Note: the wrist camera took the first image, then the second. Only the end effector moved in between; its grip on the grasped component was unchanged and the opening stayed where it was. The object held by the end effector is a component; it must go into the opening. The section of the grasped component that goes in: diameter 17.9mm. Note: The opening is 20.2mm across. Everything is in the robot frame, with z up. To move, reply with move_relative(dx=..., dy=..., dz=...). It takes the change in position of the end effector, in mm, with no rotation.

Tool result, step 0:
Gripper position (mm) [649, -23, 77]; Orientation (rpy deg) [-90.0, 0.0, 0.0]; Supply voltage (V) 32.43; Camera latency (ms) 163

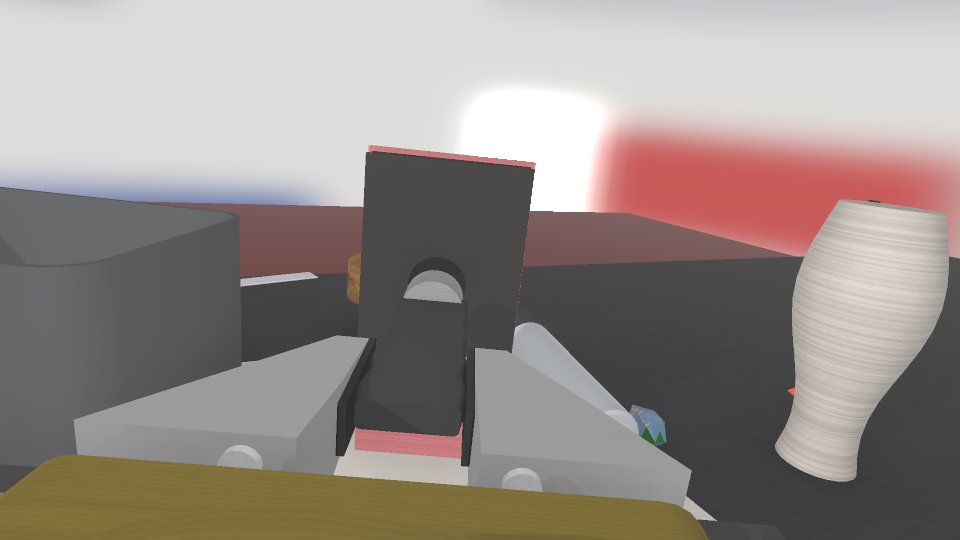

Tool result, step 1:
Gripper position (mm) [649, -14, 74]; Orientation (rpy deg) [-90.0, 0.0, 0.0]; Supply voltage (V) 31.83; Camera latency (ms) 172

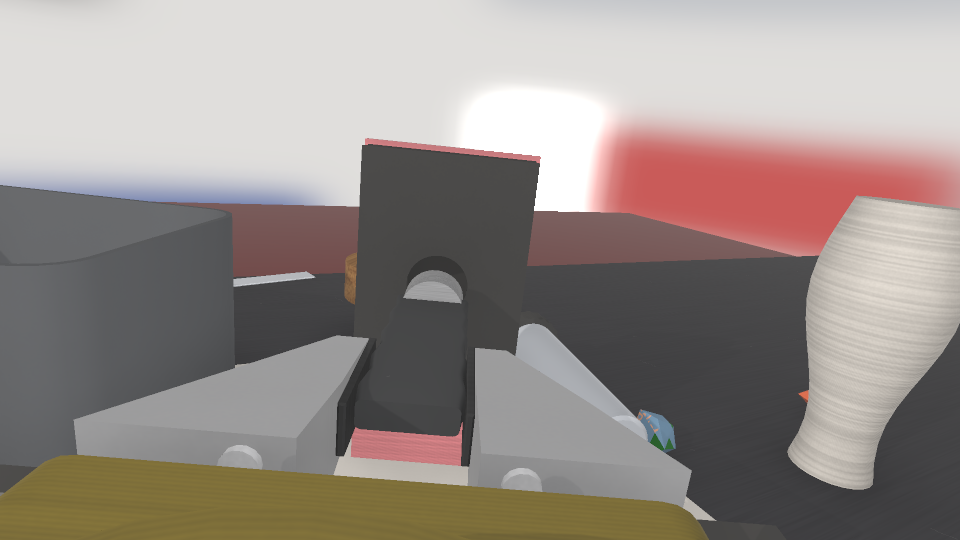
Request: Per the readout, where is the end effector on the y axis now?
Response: -14 mm
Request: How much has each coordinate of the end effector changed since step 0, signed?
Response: [0, 9, -3]
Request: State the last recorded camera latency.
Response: 172 ms
